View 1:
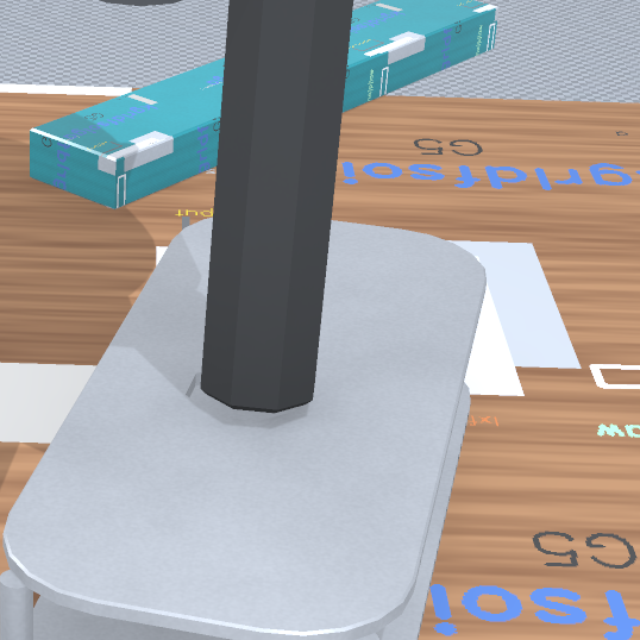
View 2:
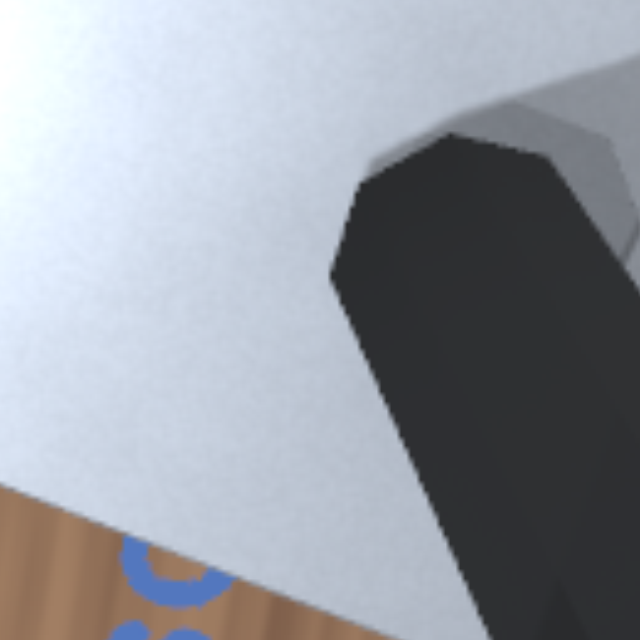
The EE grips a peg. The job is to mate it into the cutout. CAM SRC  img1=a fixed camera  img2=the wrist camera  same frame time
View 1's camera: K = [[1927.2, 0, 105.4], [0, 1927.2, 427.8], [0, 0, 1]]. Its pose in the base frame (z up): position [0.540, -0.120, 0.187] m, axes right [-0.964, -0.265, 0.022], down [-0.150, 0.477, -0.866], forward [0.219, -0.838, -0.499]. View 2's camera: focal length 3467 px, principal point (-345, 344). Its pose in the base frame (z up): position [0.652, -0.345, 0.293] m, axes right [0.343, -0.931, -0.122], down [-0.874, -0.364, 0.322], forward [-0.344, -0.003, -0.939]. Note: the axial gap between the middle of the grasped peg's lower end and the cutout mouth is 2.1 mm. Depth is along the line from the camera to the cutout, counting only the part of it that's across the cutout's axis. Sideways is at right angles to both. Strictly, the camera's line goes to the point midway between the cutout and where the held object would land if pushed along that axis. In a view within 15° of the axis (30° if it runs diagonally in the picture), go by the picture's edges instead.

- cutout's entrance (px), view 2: (507, 228)
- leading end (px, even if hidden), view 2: (457, 252)

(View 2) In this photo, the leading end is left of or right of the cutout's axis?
left

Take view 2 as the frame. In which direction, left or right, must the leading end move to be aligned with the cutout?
right
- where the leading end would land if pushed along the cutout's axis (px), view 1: (256, 402)
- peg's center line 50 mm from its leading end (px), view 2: (602, 512)
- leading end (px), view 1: (257, 391)

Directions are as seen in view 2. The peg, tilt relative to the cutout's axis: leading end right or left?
left

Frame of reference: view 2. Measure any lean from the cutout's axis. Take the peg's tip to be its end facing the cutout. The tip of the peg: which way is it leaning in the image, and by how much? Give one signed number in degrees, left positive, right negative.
4°
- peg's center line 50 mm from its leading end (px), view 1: (283, 100)
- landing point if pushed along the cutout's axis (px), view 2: (455, 244)
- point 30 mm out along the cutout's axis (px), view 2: (554, 354)
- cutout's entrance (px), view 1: (244, 391)
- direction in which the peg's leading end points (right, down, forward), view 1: [-0.05, 0.91, 0.42]

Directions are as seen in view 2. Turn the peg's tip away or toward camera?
away

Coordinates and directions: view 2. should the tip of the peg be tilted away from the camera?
yes
